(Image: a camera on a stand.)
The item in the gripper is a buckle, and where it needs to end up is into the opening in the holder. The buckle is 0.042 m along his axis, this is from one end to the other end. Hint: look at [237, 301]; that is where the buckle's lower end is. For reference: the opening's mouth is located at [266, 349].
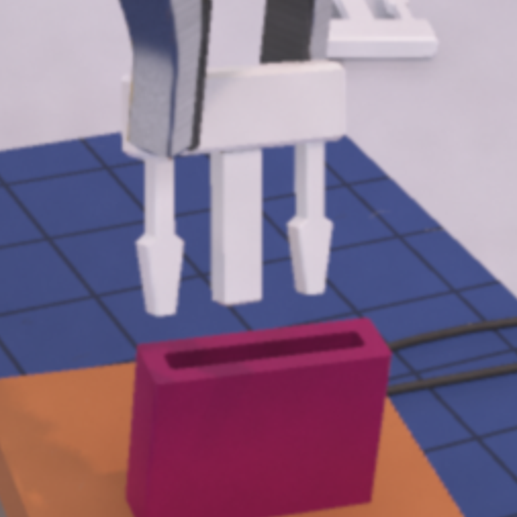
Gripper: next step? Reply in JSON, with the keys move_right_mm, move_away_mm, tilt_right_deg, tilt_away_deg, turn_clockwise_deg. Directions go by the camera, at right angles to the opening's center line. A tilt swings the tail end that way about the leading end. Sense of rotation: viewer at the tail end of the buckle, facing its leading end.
{"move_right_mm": 6.2, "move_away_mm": 18.7, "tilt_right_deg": 6, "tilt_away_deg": -19, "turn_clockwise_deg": 11}
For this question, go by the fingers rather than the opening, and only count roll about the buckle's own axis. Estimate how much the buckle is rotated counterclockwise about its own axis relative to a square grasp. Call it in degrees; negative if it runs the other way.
-26
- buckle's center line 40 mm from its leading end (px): [235, 80]
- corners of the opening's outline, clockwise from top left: [162, 353], [356, 330], [366, 346], [170, 370]
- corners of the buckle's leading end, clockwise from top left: [145, 311], [312, 287], [325, 292], [157, 316]
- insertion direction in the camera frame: [-0.16, 0.87, 0.47]
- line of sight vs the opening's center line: 57 deg
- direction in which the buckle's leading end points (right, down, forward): [-0.02, 0.99, 0.17]
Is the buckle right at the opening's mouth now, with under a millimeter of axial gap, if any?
no
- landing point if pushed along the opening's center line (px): [226, 403]
